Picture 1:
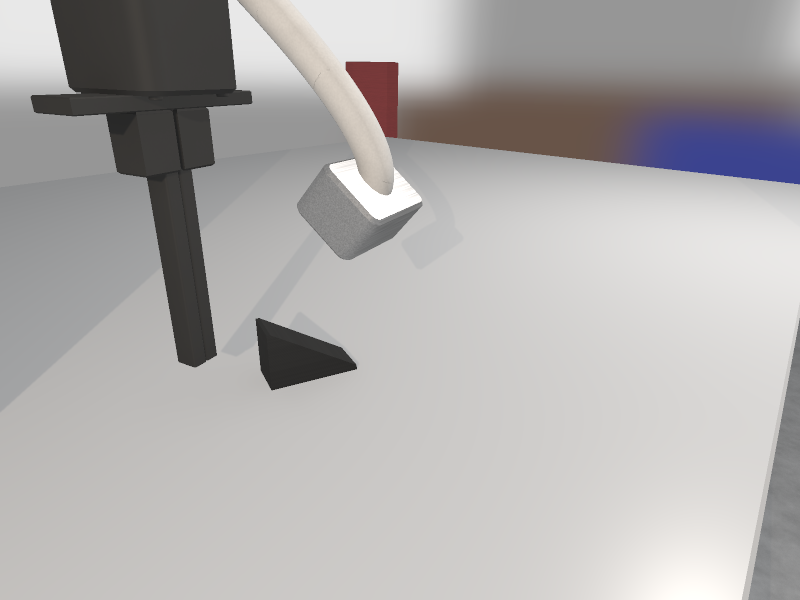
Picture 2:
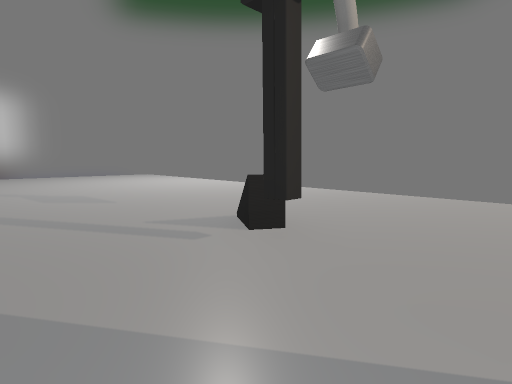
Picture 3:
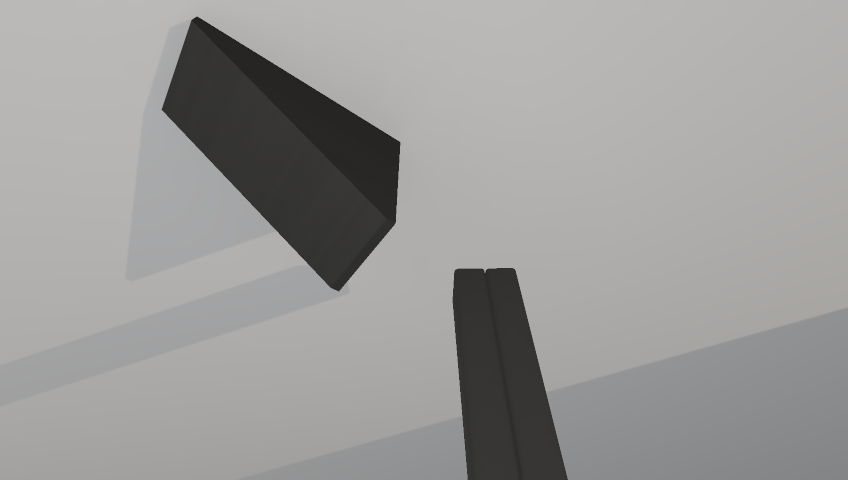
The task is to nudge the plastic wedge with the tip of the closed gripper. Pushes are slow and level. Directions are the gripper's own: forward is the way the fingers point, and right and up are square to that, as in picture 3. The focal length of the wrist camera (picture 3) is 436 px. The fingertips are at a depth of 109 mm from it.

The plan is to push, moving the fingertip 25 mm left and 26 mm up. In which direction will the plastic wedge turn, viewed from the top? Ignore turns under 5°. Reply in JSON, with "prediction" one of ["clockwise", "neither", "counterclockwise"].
{"prediction": "counterclockwise"}

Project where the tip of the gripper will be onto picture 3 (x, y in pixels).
[374, 200]

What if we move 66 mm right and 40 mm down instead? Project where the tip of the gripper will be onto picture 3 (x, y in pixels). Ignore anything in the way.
[683, 373]
